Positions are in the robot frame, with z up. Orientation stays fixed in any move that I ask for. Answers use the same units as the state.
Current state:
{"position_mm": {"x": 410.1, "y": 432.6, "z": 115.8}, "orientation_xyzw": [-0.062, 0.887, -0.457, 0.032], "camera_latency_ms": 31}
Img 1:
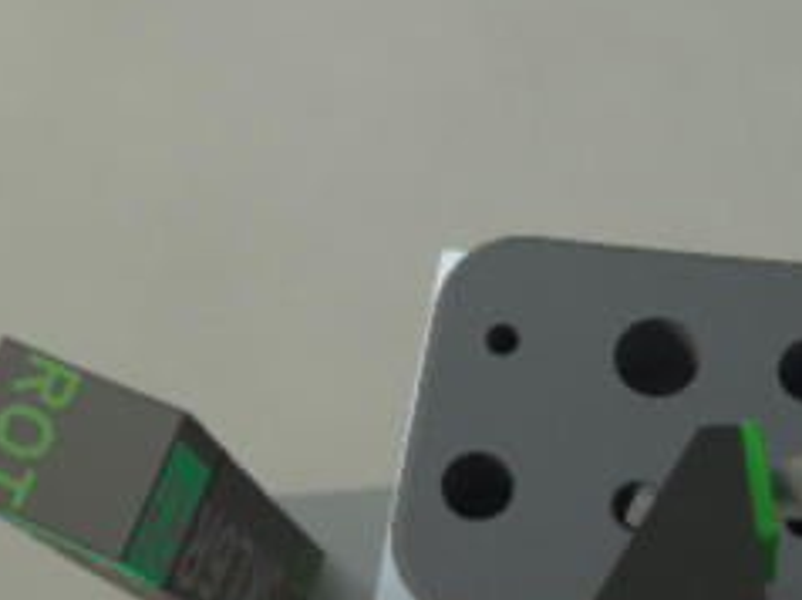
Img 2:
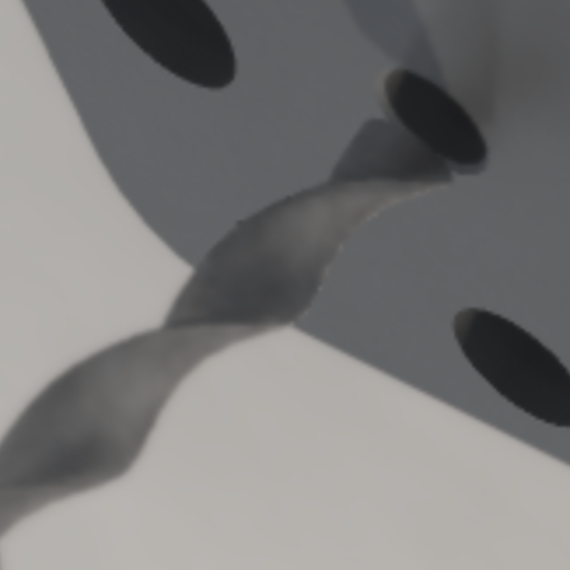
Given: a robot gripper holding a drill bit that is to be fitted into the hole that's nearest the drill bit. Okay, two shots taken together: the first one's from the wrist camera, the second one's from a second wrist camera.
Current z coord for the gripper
115.8 mm

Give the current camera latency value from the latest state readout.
31 ms
